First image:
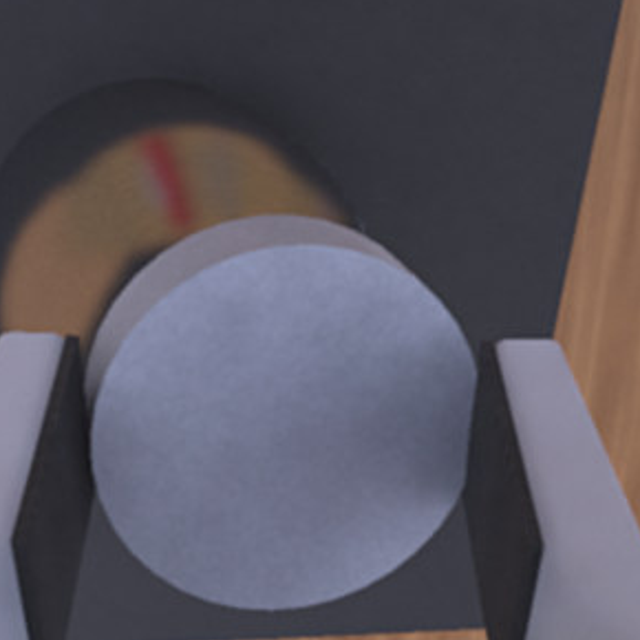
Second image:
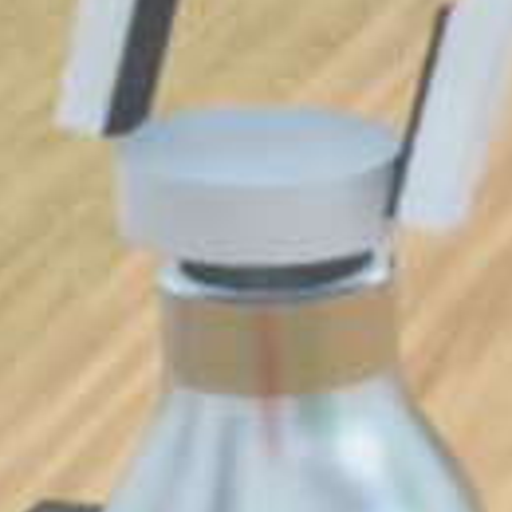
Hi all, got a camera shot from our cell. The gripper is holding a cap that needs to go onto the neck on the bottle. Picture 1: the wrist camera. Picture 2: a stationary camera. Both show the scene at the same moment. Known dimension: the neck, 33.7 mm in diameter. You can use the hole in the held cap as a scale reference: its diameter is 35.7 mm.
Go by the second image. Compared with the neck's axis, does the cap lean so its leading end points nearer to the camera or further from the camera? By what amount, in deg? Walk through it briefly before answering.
Leading end at [261, 221]
10 mm back along its center line: [260, 153]
If it were straight, that would be at [257, 153]
The difference has a component of 0.1 px further from the camera
At about 2.11 px/mm, that's 0.1 / 2.11 = 0.0 mm
Its rear end leans asin(0.0 / 10) = 0° that way
Answer: 0 degrees

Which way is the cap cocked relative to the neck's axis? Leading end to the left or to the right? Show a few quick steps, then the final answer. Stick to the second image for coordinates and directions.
Leading end at [261, 221]
10 mm back along its center line: [260, 153]
If it were straight, that would be at [257, 153]
The difference has a component of 3.3 px to the right
At about 7.32 px/mm, that's 3.3 / 7.32 = 0.5 mm
Its rear end leans asin(0.5 / 10) = 3° that way, so its leading end points to the left
Answer: Left

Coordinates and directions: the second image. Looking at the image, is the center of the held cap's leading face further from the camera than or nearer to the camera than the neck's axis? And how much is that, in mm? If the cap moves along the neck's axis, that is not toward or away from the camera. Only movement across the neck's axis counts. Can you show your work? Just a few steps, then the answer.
The second image: leading end at [261, 221], neck at [276, 260]
The first image: leading end at [270, 396], neck at [255, 425]
Let g be the gap along the axis, d the offset away from the second image's camera, and s the offset to the right in the second image
s ≈ -1.7 mm
In the second image it looks 5.4 mm out along the axis: 0.95 g + 0.32 d = 5.4
In the first image it looks -1.9 mm out along the axis: 0.44 g + 0.88 d - 0.17 s = -1.9
Solving: g = 7.8 mm, d = -6.4 mm
Answer: Nearer, 6.4 mm

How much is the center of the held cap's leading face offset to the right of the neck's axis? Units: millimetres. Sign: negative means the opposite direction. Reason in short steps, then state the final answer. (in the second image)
Leading end at [261, 221], neck at [276, 260]
Gap along the axis ≈ 7.9 mm
Pushed straight on, it lands at [264, 275]
Its miss has a component of 12.5 px to the left
Scale that way ≈ 7.19 px/mm
Offset = 12.5 / 7.19 = 1.7 mm
Answer: -1.7
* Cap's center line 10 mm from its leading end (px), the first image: [289, 434]
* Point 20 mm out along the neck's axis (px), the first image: [300, 501]
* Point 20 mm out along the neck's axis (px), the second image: [268, 124]
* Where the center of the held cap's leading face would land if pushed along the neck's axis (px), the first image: [253, 371]

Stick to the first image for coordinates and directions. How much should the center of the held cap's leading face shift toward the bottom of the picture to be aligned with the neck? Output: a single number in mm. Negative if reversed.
6.7

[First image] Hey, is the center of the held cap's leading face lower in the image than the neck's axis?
No
